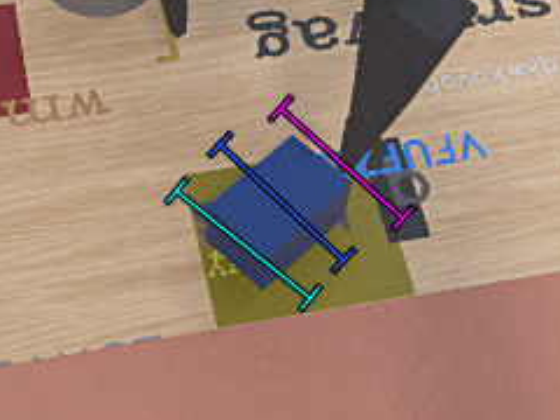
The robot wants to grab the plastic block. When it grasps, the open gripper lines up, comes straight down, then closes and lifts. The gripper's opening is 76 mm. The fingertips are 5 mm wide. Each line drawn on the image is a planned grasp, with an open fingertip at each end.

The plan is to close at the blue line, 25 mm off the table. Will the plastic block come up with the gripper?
Yes.
